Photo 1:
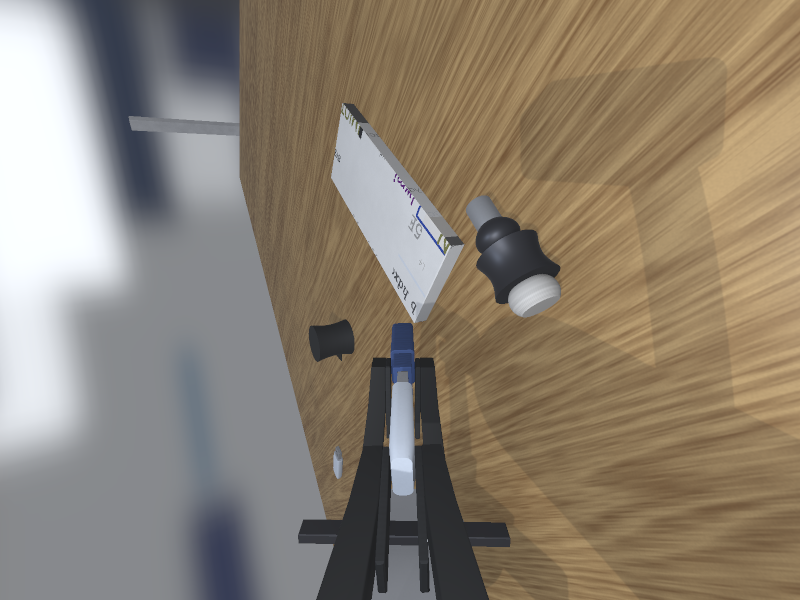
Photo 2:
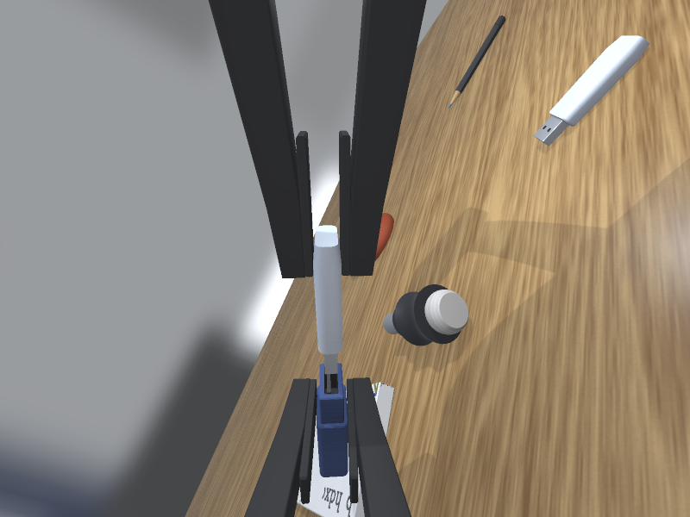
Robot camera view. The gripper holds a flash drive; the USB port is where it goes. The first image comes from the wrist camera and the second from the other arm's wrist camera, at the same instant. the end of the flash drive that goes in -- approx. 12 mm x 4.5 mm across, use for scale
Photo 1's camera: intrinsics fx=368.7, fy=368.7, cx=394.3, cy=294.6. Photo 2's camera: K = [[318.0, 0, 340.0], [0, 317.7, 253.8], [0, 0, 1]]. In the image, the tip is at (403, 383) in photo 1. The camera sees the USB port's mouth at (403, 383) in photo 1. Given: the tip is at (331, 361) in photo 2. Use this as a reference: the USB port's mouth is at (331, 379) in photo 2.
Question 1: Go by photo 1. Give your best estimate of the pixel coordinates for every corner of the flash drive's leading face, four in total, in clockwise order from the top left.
(397, 371), (407, 371), (408, 394), (398, 395)
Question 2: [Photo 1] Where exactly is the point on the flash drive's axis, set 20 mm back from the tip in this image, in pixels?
(402, 413)
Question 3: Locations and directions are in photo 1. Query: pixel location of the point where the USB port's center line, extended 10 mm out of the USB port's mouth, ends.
(403, 396)
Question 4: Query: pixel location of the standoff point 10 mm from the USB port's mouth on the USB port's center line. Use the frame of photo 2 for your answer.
(330, 359)
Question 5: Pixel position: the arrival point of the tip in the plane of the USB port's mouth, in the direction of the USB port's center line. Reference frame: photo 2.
(331, 371)
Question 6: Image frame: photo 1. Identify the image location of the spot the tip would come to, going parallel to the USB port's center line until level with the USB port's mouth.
(403, 376)
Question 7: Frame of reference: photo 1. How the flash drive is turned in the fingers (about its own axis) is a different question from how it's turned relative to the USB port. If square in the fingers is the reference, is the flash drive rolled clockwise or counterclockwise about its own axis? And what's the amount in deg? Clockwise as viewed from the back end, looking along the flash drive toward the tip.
0 deg
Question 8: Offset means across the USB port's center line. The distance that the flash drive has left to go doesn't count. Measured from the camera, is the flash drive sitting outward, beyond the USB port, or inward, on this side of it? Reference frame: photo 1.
Inward
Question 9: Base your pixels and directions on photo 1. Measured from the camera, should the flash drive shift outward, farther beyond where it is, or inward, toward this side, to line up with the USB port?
Outward
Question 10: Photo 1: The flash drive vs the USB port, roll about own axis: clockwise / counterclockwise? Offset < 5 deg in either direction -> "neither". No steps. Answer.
neither
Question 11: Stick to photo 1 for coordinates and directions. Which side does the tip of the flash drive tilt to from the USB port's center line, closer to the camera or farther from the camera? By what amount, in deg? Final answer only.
0 deg
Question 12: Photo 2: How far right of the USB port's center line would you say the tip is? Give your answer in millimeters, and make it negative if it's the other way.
0
